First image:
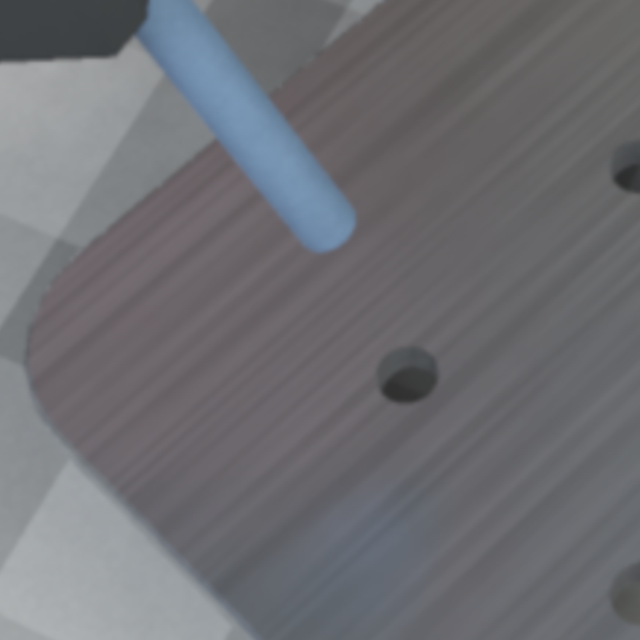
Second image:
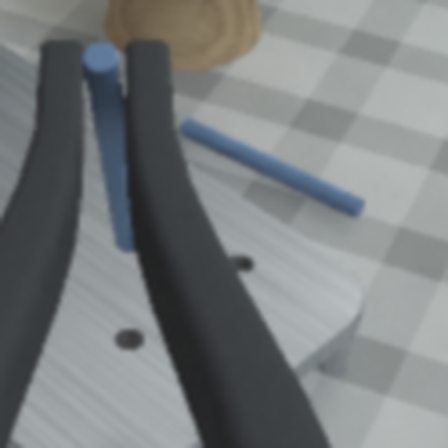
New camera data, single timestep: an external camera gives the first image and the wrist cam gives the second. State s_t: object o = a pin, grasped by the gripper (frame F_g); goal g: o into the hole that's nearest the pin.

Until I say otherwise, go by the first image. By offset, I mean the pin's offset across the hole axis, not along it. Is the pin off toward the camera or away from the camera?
away from the camera
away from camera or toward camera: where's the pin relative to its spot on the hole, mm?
away from camera, 1.0 mm
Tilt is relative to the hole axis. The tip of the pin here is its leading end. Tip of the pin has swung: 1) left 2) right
2
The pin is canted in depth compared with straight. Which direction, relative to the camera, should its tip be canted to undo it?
Away from the camera
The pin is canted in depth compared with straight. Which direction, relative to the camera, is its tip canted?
Toward the camera
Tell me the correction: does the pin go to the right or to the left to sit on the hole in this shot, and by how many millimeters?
To the right, 3.0 millimeters
